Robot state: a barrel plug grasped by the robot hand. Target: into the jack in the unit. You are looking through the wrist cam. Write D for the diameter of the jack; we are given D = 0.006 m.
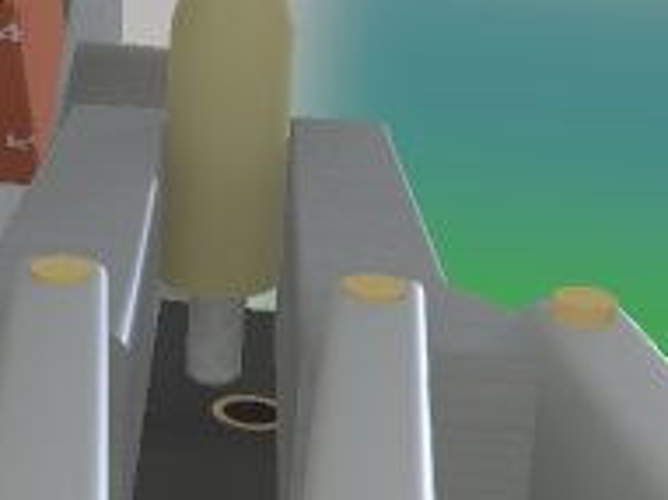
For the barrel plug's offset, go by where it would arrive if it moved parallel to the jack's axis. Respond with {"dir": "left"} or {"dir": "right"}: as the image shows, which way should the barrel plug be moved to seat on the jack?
{"dir": "right"}
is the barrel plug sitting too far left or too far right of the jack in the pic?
too far left
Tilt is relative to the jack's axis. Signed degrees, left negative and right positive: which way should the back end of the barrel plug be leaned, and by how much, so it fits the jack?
+2°
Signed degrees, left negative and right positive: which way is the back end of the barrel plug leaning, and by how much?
-2°
